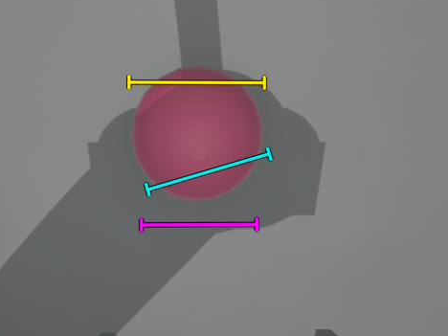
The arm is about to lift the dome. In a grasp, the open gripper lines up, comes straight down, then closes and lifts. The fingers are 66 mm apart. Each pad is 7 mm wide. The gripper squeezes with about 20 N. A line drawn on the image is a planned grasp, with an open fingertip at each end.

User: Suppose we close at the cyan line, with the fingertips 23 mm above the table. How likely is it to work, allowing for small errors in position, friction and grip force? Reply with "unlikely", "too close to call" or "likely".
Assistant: unlikely
